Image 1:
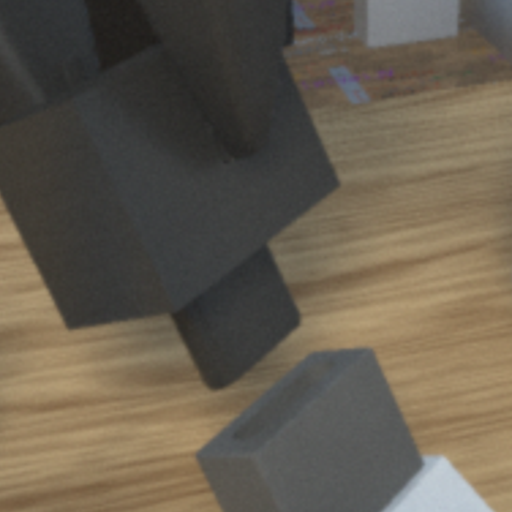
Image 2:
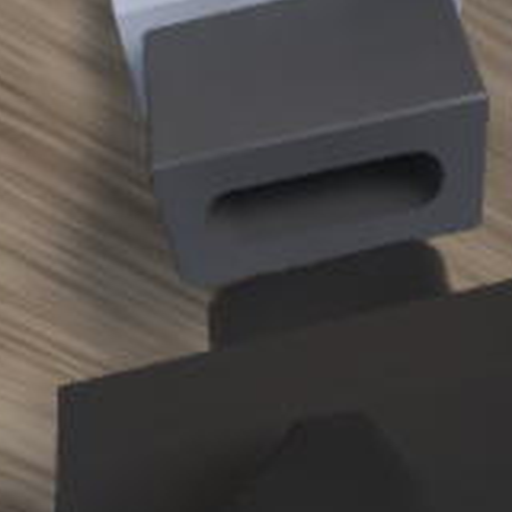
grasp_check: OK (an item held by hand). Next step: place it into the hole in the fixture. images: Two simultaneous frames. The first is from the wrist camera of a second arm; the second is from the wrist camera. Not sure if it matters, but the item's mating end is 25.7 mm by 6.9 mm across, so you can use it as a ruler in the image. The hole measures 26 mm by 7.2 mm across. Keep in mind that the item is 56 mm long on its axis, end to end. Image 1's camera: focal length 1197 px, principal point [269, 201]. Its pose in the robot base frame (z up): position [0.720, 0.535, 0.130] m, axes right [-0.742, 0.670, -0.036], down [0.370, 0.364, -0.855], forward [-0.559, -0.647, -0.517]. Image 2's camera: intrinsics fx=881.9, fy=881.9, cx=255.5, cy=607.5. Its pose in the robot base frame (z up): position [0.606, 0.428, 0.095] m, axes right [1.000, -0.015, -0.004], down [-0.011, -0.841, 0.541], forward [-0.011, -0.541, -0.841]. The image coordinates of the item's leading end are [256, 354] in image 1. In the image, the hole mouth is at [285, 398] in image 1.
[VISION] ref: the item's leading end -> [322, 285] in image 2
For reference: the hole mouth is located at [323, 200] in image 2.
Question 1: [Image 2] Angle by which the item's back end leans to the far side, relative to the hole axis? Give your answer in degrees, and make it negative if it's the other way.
0
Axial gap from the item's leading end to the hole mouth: 8 mm
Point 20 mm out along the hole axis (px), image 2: [349, 334]

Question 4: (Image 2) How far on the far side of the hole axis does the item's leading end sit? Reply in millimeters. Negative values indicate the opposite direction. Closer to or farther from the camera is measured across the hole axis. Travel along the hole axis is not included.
4

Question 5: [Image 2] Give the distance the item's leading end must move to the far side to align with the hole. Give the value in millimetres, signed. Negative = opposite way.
-4
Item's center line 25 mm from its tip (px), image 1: [197, 229]
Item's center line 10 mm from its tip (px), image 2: [334, 353]

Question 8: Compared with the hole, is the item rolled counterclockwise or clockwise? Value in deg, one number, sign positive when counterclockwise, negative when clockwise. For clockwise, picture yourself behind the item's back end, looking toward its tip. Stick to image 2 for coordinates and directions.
3

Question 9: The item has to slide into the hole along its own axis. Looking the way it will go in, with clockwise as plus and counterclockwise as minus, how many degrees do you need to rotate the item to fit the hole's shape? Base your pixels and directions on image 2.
+3°
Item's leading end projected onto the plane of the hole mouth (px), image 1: [275, 394]
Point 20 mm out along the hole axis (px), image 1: [238, 299]
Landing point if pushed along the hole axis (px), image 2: [313, 233]

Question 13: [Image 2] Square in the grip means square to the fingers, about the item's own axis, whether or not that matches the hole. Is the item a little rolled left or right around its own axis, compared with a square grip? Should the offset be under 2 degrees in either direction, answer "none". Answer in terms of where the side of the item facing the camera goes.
none

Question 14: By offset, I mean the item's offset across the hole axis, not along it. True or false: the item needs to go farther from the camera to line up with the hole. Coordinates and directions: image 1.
False
